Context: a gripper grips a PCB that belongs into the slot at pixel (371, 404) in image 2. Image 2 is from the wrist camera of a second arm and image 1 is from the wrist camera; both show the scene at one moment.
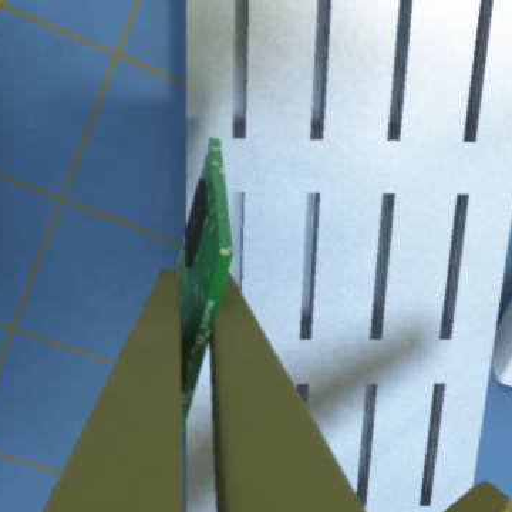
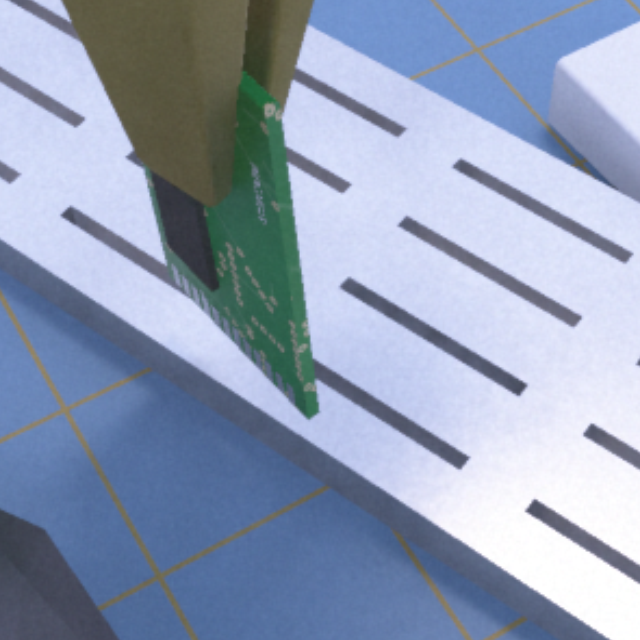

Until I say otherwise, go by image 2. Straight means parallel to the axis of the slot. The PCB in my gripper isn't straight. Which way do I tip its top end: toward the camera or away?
Toward the camera.
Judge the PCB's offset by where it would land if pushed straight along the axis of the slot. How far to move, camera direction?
3 mm toward the camera.
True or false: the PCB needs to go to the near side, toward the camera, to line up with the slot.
True
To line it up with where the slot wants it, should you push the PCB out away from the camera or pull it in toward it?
Pull in
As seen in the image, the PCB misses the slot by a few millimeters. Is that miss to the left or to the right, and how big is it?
To the left, 15 mm
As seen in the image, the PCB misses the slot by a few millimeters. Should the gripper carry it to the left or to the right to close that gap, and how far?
To the right, 15 mm
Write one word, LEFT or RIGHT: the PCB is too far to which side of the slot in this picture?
LEFT
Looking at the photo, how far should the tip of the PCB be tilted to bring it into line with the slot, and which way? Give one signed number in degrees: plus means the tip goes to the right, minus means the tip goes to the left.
-2°
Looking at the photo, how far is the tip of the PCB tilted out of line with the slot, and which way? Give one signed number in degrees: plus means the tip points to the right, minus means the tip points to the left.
2°
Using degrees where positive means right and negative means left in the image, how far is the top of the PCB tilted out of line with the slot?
-2°
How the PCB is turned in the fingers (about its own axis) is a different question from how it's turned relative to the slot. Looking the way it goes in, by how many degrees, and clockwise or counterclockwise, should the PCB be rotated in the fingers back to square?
It should be rotated 14° counterclockwise back to square.
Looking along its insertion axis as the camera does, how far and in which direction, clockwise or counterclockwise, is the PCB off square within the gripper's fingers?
It's 14° clockwise off square in the fingers.
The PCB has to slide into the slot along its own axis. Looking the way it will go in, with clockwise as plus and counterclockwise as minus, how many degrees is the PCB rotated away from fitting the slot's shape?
+14°
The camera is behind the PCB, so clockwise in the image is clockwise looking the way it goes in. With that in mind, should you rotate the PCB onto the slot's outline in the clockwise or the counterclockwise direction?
Rotate it in the counterclockwise direction.
